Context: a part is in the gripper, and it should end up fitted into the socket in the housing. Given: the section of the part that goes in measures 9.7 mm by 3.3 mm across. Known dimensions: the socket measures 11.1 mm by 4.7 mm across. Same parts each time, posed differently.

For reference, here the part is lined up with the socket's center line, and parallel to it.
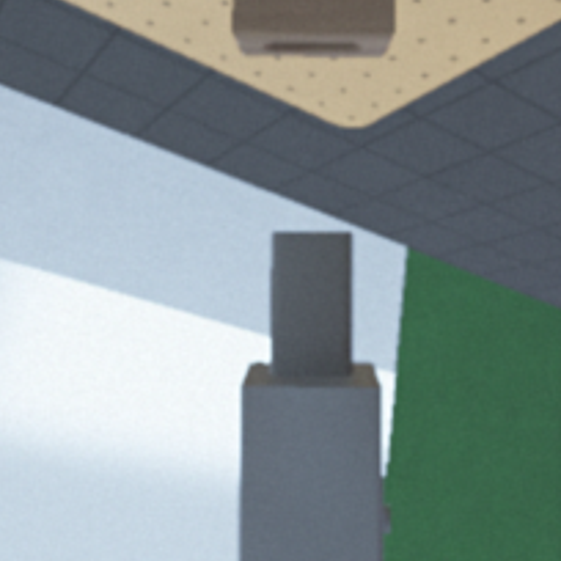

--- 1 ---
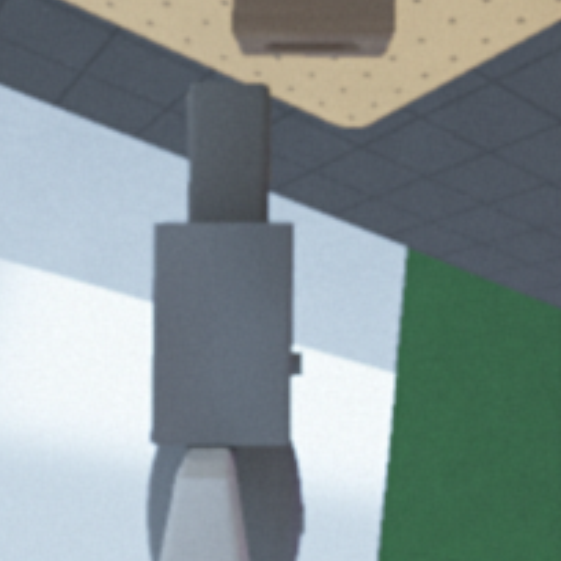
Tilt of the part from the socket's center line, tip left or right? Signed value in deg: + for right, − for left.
0

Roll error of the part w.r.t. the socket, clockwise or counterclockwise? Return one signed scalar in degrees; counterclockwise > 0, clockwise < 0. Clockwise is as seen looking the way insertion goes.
-1

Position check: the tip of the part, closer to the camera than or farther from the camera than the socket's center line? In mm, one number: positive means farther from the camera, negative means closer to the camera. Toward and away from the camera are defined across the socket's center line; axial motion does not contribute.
1.0

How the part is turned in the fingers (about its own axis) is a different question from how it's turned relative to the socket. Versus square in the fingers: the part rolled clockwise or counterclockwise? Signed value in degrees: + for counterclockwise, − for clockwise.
0
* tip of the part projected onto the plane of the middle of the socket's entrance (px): (230, 48)
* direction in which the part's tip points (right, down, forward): [0.01, -1.00, 0.06]

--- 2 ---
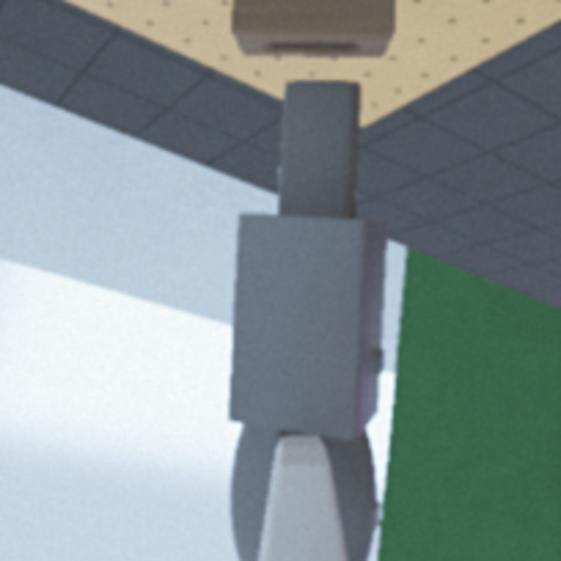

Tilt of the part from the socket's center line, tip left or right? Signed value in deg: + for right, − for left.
3

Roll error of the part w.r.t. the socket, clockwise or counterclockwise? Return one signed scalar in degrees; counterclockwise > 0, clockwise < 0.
17

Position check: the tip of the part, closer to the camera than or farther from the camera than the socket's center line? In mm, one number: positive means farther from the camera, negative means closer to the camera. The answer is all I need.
2.7

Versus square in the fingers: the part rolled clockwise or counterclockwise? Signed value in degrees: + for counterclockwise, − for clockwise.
21
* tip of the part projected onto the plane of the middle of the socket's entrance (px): (323, 52)
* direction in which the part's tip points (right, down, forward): [0.05, -1.00, 0.05]

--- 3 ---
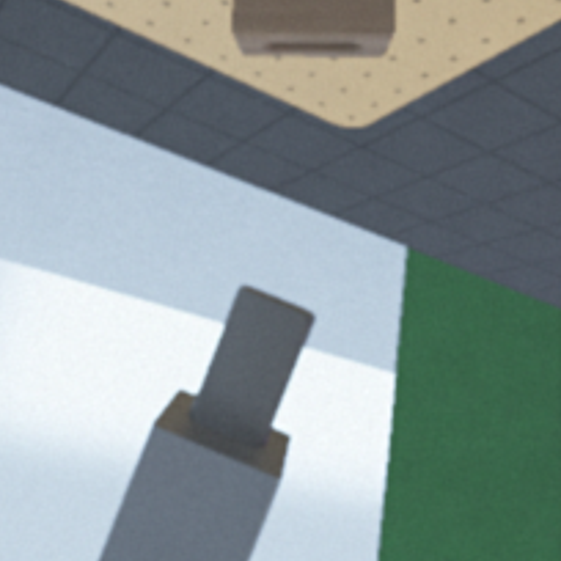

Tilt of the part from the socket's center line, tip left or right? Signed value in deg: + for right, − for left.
21

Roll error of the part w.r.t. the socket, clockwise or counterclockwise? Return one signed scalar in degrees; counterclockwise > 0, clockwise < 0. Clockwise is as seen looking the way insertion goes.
2

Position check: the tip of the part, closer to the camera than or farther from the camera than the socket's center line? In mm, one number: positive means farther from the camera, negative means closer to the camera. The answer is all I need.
-0.4
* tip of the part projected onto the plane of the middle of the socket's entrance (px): (280, 46)
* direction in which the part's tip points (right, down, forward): [0.37, -0.93, -0.03]

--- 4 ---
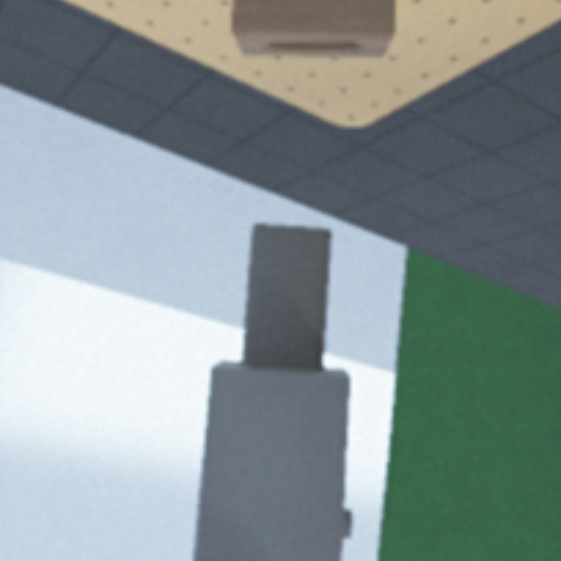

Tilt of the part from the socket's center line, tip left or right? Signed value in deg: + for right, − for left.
4

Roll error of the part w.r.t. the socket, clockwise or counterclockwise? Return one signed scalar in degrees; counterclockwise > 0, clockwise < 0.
-1

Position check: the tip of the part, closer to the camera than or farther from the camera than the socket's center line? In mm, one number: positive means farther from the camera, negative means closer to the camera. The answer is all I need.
2.1
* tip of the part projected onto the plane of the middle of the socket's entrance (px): (293, 51)
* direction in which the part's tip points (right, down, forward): [0.07, -0.98, 0.19]

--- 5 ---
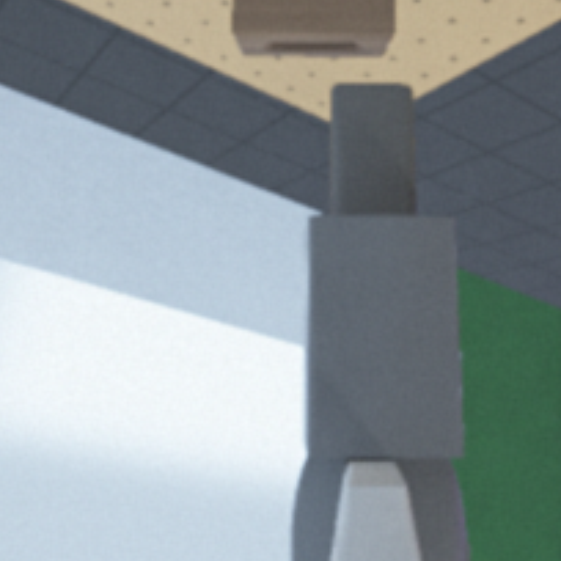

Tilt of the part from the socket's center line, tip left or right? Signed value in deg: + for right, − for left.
0

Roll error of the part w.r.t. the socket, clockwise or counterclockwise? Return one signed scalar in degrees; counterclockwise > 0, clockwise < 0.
-3

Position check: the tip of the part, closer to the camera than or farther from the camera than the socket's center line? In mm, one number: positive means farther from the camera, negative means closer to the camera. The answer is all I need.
-0.3

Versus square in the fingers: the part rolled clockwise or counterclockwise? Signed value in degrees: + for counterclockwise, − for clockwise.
-3
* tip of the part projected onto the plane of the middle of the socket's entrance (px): (371, 46)
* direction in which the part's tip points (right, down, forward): [0.01, -0.97, 0.22]

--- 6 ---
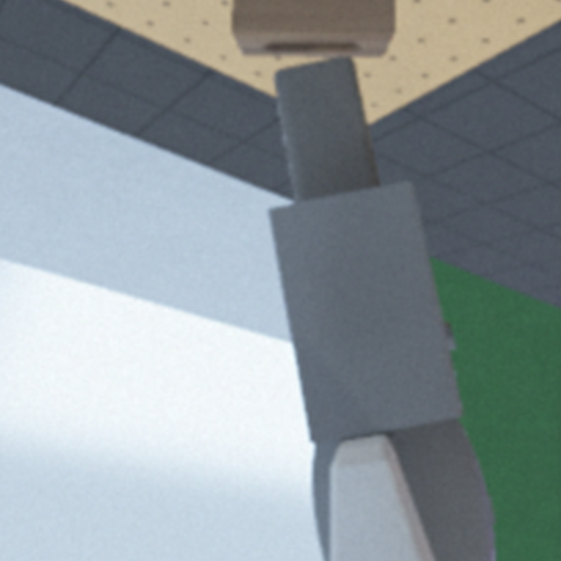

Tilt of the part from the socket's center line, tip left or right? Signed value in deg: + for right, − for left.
-11

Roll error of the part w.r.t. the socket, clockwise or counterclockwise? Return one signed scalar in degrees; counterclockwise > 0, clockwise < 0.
2

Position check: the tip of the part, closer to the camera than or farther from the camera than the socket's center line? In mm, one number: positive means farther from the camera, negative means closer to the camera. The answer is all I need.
-1.5

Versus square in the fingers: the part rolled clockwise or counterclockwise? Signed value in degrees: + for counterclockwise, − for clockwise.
-10
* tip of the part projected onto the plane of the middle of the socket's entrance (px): (313, 44)
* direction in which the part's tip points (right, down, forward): [-0.18, -0.96, 0.19]

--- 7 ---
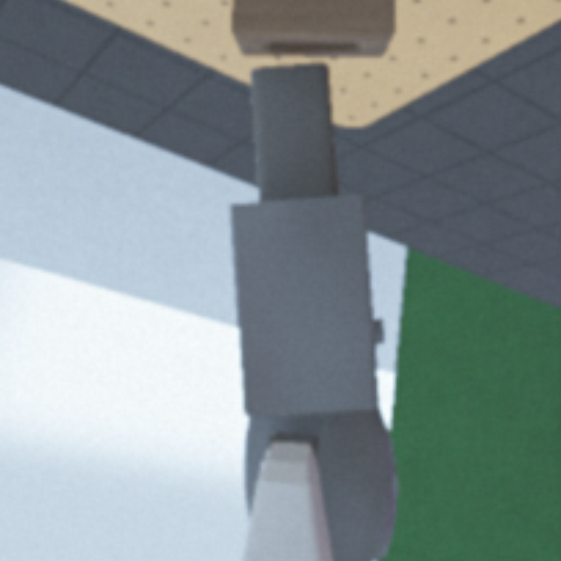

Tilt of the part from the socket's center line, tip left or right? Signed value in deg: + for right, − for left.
-5

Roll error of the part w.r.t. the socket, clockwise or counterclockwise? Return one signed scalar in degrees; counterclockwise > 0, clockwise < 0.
2

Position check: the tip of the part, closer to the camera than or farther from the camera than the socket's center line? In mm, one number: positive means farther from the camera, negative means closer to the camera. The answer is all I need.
3.1

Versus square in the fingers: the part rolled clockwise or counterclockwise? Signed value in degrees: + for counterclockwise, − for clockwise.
-7
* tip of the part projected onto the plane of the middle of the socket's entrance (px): (289, 52)
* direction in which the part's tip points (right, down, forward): [-0.07, -1.00, 0.06]
